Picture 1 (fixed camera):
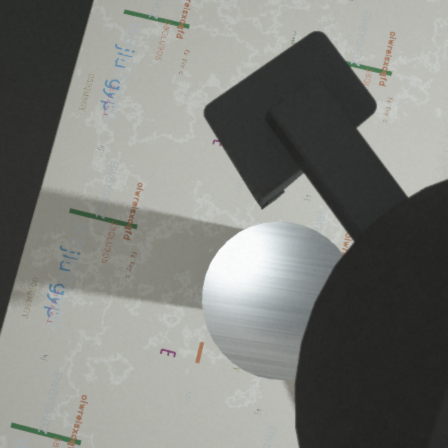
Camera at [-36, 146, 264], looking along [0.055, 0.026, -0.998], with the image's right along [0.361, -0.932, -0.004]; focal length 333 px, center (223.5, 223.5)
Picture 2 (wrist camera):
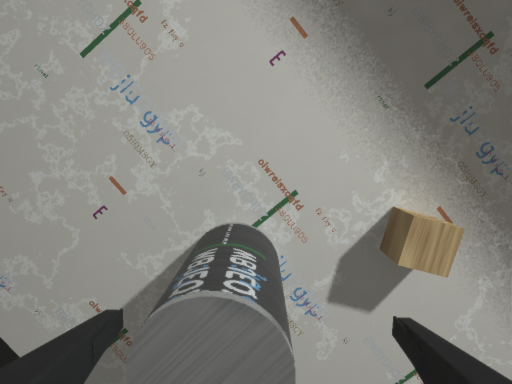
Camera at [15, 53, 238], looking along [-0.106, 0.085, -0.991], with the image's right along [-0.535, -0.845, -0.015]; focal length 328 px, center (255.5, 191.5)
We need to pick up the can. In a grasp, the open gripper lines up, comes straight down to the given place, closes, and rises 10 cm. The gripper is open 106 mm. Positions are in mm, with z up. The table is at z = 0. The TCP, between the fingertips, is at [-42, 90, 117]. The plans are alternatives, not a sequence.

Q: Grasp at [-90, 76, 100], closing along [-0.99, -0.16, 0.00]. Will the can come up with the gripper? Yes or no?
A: No

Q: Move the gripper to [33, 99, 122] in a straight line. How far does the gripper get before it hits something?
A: All the way

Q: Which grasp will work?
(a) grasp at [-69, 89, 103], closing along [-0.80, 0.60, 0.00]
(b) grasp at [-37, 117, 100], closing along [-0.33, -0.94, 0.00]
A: (b)

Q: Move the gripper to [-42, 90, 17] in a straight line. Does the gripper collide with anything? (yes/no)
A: yes

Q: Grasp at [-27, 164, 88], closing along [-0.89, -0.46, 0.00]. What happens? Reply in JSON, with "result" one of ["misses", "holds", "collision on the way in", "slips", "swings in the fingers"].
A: {"result": "collision on the way in"}

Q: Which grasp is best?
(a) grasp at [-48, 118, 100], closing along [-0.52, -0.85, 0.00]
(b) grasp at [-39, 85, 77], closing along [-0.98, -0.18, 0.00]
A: (a)

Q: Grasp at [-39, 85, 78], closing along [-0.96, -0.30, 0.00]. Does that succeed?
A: No

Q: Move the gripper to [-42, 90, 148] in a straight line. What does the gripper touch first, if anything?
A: Nothing

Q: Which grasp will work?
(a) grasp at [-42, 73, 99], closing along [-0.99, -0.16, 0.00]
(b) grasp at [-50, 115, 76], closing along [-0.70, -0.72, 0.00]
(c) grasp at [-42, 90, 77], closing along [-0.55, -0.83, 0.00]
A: (b)

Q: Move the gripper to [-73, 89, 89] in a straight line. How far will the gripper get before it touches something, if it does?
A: About 10 mm

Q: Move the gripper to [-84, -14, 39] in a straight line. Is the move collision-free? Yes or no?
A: No
